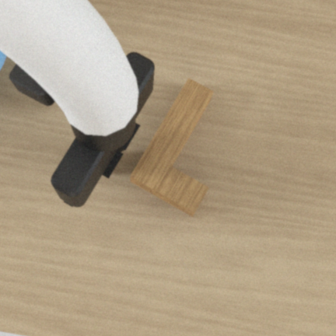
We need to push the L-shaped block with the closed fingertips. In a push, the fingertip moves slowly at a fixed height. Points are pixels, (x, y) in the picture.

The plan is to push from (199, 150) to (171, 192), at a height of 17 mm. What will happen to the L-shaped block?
It slides, and turns clockwise by about 15° (seen from above).
